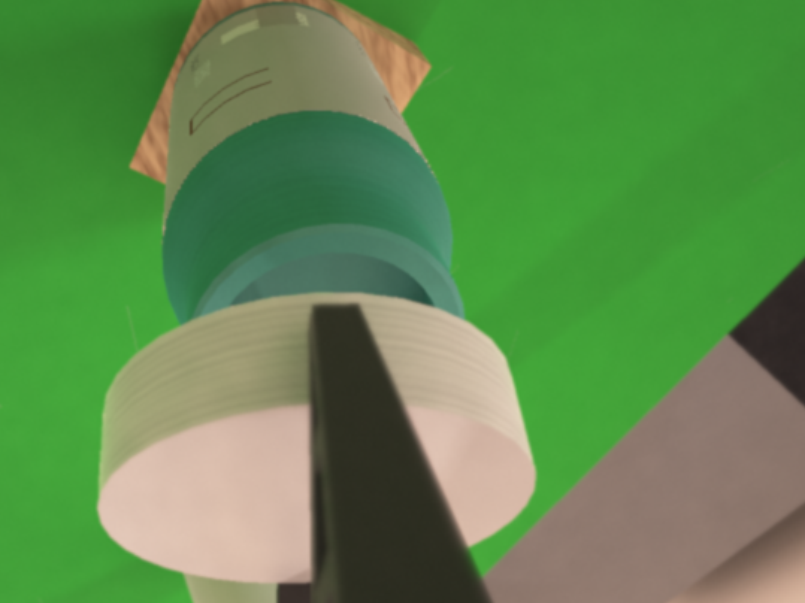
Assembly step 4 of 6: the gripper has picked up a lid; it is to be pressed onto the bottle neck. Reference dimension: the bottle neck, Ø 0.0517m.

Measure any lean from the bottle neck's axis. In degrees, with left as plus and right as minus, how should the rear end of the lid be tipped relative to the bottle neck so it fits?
-4.2°
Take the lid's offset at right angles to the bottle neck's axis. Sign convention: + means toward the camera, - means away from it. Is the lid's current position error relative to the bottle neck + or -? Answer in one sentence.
The error is +.
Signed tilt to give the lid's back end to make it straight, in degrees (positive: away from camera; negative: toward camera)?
-17.8°
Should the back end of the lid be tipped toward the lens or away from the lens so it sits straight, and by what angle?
Toward the lens, 17.8°
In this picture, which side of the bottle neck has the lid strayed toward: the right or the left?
It has strayed toward the left.
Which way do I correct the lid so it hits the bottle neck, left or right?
right
